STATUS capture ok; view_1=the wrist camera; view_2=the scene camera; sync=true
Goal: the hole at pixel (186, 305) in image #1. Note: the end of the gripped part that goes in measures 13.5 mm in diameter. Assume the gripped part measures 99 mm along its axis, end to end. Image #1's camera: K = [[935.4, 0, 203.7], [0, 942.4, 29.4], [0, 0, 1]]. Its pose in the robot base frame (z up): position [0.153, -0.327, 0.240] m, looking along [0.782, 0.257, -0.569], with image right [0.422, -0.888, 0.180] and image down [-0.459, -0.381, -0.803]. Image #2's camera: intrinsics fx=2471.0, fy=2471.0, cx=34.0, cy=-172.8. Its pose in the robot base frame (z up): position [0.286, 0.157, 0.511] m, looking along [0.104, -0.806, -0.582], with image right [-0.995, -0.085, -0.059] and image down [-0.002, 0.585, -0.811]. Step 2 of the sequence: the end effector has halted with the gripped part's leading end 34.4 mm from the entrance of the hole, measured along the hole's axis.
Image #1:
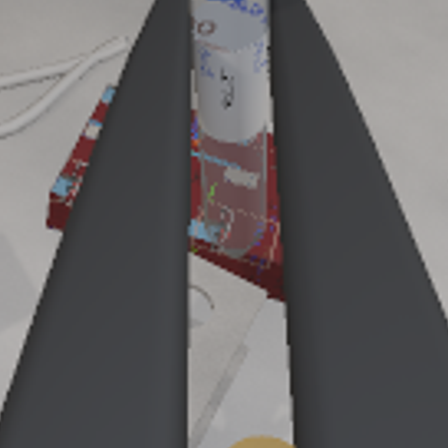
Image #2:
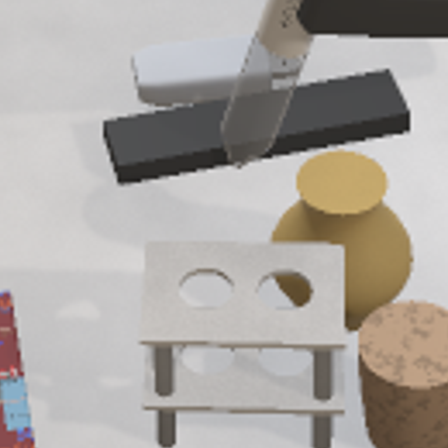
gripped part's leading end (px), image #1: [235, 252]
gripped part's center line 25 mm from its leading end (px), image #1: [233, 188]
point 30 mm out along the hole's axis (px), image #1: [207, 225]
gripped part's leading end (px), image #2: [236, 163]
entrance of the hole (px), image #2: [205, 288]
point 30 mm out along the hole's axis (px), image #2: [203, 203]
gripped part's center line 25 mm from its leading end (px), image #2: [259, 100]
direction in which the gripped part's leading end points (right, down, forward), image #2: [-0.18, 0.71, 0.68]
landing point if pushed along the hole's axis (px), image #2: [237, 260]
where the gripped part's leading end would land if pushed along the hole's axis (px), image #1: [208, 345]
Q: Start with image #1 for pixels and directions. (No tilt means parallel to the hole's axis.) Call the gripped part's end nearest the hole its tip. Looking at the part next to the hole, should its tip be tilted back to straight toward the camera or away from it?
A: Its tip should be tilted back toward the camera.
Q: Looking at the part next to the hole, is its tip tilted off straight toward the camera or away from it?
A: Its tip is tilted off away from the camera.
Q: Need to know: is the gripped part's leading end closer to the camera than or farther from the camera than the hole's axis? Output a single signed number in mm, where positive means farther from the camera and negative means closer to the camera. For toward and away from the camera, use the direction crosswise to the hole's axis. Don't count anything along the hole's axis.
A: -10
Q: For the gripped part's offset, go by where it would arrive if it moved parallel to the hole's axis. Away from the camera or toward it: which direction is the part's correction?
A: Away from the camera.
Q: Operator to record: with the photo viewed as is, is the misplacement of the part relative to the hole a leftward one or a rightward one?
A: Rightward
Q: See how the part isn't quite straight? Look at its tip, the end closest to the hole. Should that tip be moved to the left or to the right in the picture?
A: Left
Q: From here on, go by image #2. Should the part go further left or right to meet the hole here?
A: left
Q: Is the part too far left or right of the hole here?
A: right
